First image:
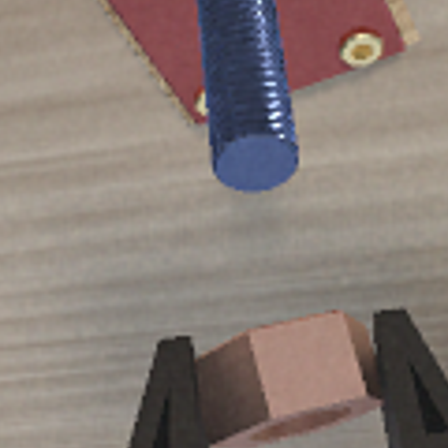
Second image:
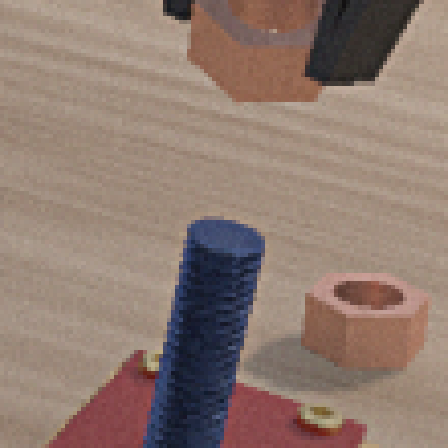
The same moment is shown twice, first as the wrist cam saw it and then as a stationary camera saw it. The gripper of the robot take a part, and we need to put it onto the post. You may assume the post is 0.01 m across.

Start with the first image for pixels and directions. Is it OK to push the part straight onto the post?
No. Tilt the part's rear end 8° to the left and 19° nearer to the camera, pivoting on its leading end. Then slide it straight on.
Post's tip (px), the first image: (256, 166)
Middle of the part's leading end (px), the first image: (278, 341)
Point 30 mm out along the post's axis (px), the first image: (286, 406)
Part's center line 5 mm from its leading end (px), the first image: (291, 389)
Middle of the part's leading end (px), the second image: (265, 58)
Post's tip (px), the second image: (227, 234)
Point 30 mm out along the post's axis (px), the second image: (276, 1)
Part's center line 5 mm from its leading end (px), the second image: (269, 25)
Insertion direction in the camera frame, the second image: [-0.20, 0.89, 0.42]
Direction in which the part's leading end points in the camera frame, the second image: [-0.12, 0.70, 0.70]
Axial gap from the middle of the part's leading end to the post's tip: 23 mm
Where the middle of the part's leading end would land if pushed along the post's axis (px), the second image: (227, 234)
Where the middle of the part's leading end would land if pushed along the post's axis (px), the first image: (256, 166)
